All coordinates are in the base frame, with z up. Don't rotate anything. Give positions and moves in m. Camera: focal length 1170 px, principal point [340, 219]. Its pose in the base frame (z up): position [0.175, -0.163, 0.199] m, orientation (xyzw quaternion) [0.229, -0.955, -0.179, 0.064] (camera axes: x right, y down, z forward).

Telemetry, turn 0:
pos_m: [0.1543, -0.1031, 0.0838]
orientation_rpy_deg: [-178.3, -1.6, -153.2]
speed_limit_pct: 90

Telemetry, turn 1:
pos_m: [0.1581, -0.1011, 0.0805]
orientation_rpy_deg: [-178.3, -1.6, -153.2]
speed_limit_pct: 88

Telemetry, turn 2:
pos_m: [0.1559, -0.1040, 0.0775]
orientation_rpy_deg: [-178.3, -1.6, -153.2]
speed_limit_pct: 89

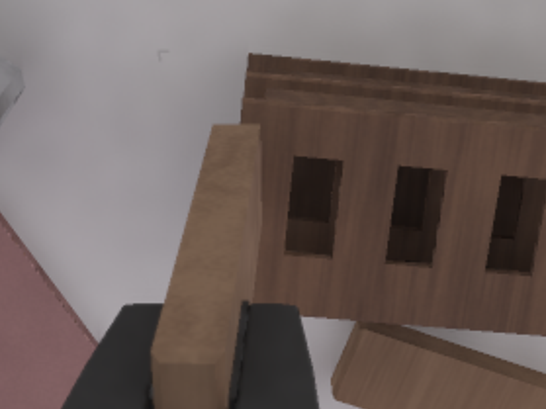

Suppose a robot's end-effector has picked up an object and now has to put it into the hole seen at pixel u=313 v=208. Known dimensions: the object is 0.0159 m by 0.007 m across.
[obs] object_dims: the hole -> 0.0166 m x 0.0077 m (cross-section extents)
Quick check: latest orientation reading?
[-178.3, -1.6, -153.2]
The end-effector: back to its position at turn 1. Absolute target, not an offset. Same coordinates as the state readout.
[0.1581, -0.1011, 0.0805]
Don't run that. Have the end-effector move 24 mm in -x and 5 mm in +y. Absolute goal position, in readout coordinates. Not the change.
[0.1319, -0.0990, 0.0775]
